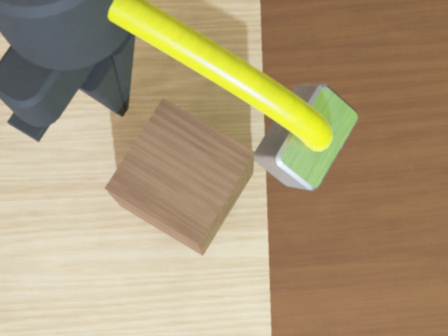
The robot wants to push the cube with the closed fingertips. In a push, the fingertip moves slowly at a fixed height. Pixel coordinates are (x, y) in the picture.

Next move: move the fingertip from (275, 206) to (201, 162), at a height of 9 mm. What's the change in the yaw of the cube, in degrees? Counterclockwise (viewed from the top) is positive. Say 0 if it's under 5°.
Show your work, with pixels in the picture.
In the picture, it goes mostly left.
The center of mass is at (183, 180). Projected to the push's height, it's at (186, 187).
The push's line passes above the center of mass.
Pushing left, above the center of mass, turns it counterclockwise.
Answer: 24
